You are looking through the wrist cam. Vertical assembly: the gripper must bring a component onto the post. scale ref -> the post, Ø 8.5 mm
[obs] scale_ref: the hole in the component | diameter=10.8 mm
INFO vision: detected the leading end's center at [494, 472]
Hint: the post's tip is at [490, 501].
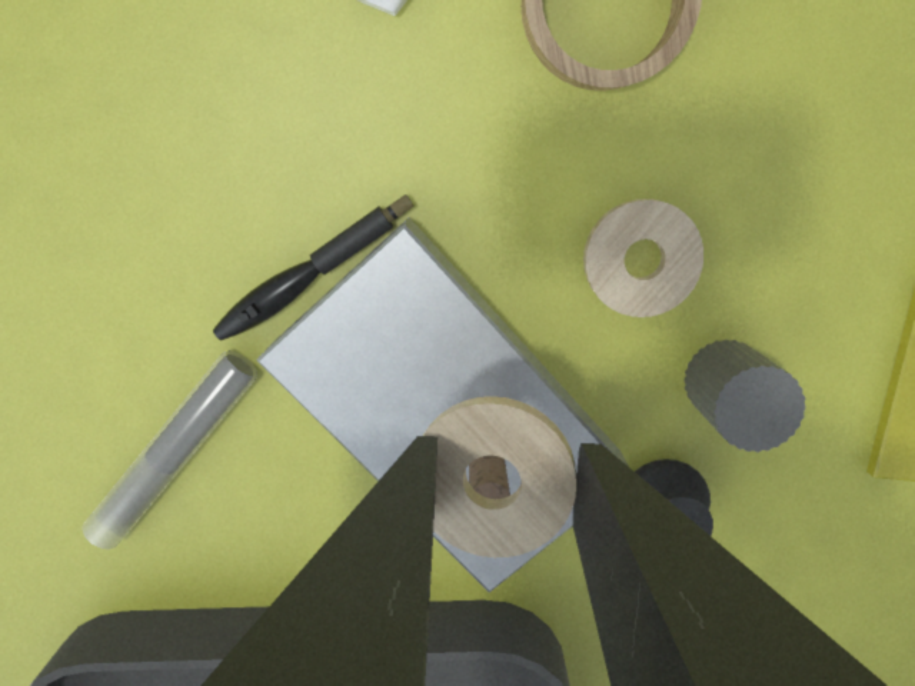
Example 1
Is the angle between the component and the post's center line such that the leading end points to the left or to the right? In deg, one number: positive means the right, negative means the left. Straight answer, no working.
+8
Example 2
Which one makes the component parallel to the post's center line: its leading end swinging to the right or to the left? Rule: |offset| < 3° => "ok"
left
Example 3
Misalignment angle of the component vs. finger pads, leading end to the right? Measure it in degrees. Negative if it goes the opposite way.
+9
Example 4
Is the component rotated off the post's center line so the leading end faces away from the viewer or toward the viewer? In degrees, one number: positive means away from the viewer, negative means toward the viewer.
+1
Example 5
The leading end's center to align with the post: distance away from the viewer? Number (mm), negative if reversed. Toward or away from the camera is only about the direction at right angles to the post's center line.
+11
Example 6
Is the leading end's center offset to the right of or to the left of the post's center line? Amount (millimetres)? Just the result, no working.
1 mm right
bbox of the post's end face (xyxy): [470, 482, 511, 520]
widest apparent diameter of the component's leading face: 162 px
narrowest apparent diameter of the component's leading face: 147 px
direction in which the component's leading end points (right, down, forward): [0.15, -0.25, 0.96]
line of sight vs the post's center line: 26°
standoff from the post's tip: 12 mm
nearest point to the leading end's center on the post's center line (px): [493, 528]
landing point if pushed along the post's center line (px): [491, 449]
